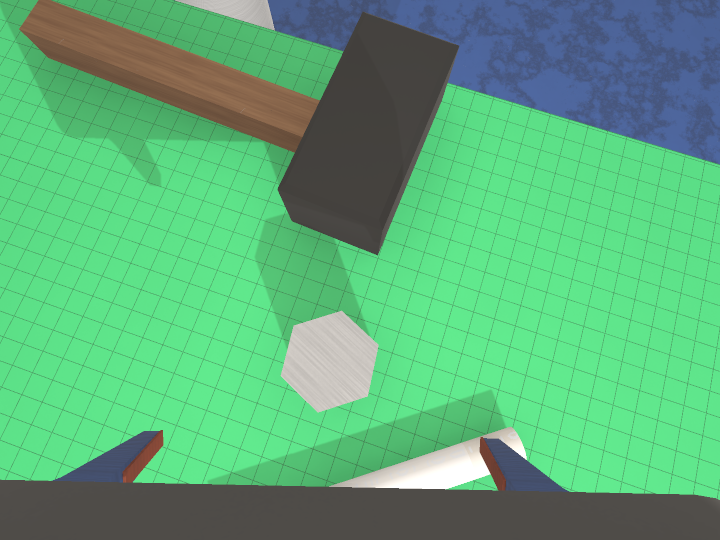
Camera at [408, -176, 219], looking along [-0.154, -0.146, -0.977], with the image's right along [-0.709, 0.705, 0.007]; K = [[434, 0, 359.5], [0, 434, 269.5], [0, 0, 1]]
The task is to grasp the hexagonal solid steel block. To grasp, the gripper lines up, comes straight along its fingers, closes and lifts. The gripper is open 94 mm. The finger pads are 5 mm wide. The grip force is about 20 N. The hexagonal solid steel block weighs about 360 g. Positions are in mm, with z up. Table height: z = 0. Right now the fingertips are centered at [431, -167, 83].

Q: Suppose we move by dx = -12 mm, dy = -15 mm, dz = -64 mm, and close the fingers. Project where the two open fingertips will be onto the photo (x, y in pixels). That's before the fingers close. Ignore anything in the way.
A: [224, 368] and [433, 373]

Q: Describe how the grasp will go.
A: It's held firmly, and lifts cleanly.
